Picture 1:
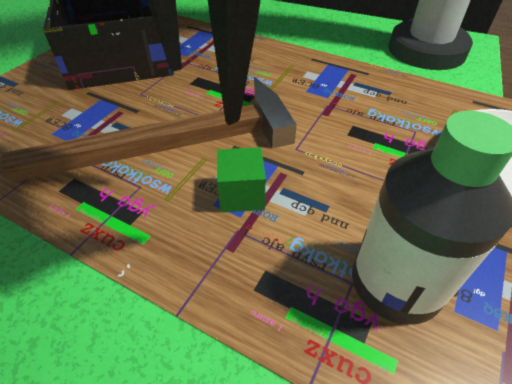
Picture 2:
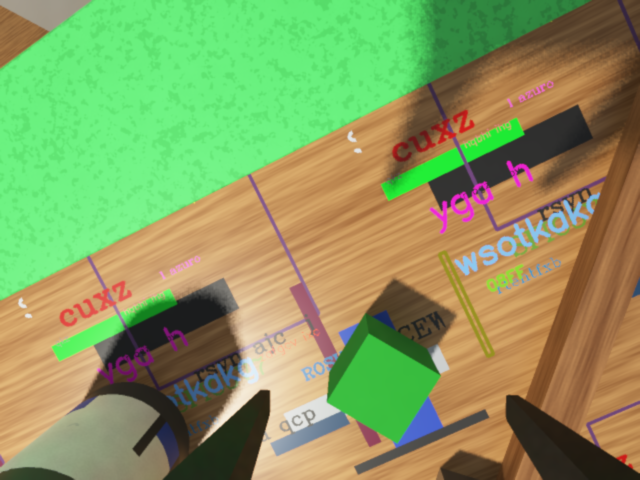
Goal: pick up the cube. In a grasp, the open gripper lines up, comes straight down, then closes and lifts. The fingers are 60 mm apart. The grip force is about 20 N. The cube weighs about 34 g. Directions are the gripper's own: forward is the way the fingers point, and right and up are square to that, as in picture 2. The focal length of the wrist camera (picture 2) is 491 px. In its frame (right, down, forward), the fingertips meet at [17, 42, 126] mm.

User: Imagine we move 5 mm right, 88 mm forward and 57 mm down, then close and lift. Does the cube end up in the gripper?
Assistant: No.

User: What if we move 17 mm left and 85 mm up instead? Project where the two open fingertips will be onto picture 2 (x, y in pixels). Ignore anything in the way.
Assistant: [199, 64] and [448, 61]

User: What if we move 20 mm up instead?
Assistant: [269, 324] and [508, 327]

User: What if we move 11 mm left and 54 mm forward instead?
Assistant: [263, 337] and [426, 340]

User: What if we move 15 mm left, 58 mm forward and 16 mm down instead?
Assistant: [255, 374] and [413, 377]

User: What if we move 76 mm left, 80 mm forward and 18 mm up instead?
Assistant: [121, 275] and [261, 276]

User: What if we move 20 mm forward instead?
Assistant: [280, 372] and [483, 375]

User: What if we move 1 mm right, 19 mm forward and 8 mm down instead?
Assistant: [284, 399] and [487, 403]

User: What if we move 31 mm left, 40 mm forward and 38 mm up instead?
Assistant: [195, 239] and [374, 240]
